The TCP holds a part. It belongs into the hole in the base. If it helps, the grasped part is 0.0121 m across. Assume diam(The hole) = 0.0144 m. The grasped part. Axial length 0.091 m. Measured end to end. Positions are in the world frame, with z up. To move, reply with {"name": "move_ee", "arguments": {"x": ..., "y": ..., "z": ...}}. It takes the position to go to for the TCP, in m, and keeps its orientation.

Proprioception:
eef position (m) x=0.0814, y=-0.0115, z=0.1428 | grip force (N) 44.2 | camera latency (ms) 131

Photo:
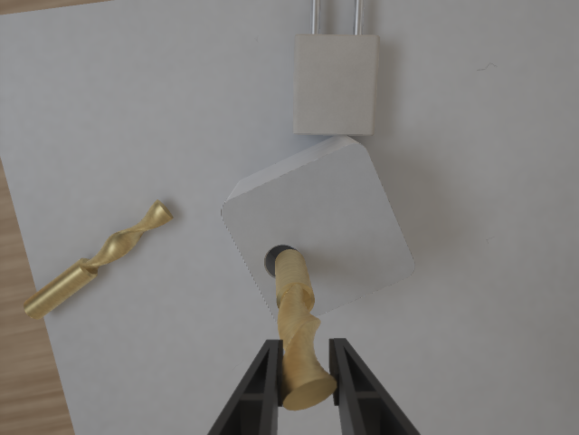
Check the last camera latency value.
131 ms
